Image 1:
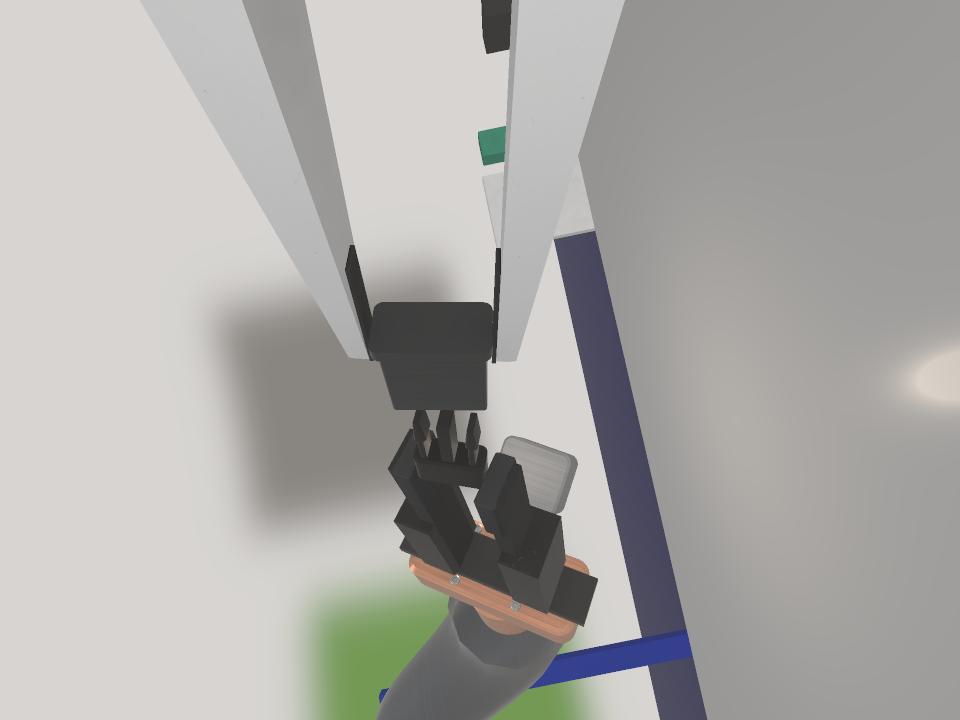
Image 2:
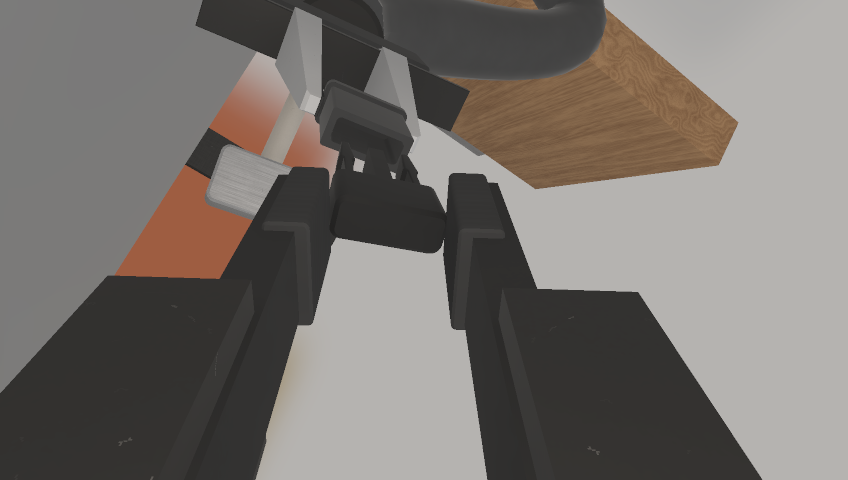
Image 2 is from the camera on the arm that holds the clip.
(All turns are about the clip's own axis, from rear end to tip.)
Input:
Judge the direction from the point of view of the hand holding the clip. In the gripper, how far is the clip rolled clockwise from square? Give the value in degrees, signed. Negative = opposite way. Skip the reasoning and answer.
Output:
13

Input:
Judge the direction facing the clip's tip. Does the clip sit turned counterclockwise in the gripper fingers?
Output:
Yes
